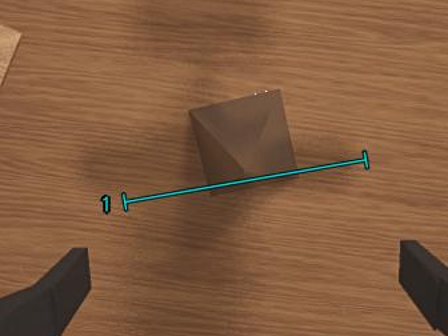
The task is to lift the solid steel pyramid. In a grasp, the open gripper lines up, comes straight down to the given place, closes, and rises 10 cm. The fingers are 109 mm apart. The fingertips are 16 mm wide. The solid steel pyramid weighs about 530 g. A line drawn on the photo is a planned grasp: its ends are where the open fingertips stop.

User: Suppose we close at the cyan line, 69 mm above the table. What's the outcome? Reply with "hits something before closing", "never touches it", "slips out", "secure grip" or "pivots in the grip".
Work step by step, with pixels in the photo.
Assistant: Open fingertips: [124, 202] and [365, 159]
Way in: clear.
Between the pads: nothing. They close 11 mm short of it.
Answer: never touches it
